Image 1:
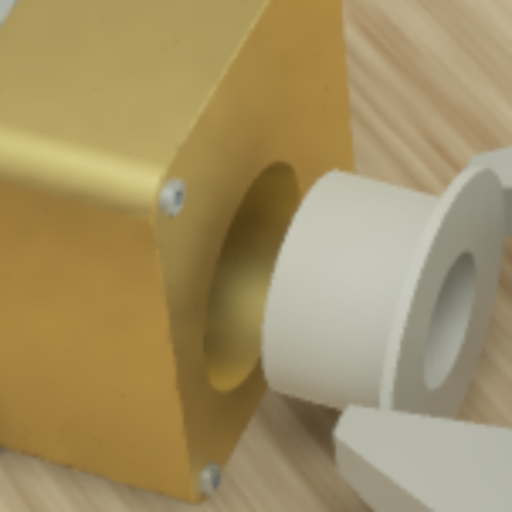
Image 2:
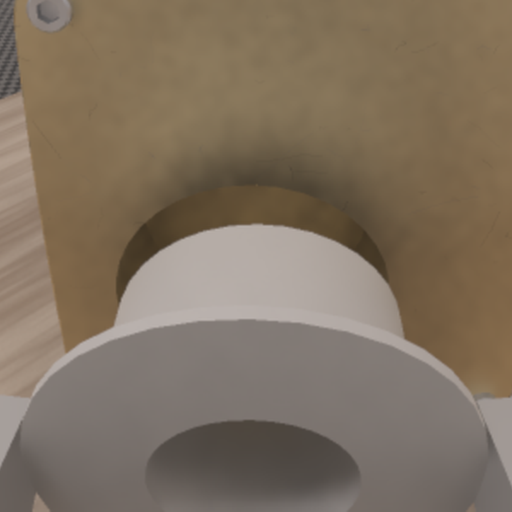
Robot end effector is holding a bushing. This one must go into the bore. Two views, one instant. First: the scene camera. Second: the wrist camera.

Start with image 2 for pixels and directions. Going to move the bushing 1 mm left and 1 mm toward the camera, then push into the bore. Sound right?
Not yet. That move goes the wrong way. Move the bushing 1 mm left and 1 mm away from the camera. Then slide it straight in.
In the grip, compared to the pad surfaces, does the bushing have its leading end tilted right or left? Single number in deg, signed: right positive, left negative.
1
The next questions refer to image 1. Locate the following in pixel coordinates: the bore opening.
[253, 276]
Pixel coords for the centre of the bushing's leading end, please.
[308, 281]
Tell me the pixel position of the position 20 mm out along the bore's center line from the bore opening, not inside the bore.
[362, 305]
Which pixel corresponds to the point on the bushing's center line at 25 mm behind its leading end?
[446, 319]
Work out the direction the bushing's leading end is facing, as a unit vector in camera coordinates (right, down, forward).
[-0.93, -0.23, 0.30]
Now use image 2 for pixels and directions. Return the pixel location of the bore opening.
[252, 300]
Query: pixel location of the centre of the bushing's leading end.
[258, 339]
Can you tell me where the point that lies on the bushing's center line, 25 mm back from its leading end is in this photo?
[252, 482]
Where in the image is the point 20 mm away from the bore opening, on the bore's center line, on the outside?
[248, 397]
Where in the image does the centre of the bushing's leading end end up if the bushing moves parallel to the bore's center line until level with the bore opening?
[259, 294]
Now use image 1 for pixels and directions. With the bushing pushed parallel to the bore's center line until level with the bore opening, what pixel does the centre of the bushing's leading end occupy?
[255, 266]
